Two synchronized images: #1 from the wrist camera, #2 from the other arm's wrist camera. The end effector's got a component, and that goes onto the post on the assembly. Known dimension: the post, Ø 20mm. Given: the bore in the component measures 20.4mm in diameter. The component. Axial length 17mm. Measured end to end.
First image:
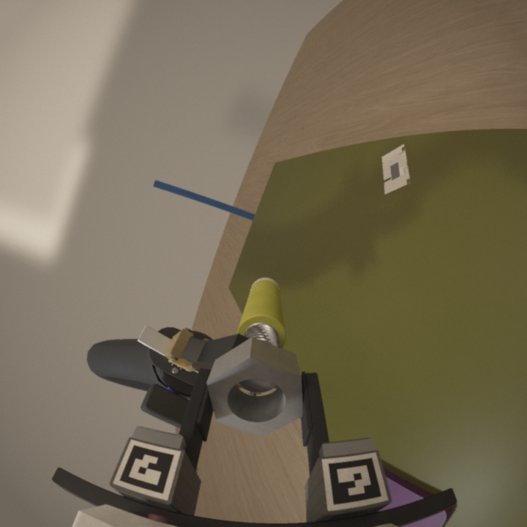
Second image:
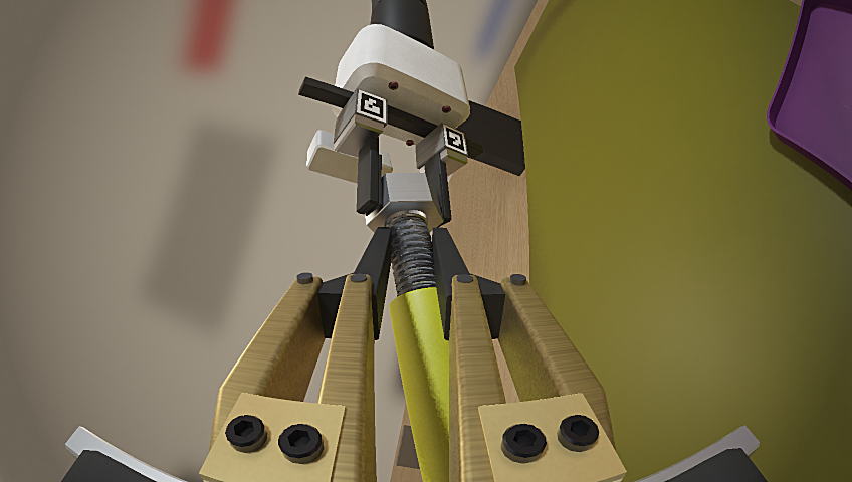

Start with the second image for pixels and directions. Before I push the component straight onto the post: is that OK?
Yes. It's lined up and straight, so slide it straight on.
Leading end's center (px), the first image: (257, 376)
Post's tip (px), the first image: (257, 375)
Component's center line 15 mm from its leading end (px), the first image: (256, 398)
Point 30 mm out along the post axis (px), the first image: (252, 426)
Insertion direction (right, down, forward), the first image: [0.03, -0.14, 0.99]
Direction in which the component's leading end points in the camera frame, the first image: [0.01, -0.12, 0.99]
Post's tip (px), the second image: (406, 224)
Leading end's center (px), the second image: (406, 223)
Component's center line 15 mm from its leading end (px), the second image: (401, 198)
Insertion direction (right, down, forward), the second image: [0.20, 0.85, -0.49]
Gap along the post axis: 0.6 mm
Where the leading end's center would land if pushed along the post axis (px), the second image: (406, 224)
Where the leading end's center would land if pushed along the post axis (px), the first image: (257, 375)
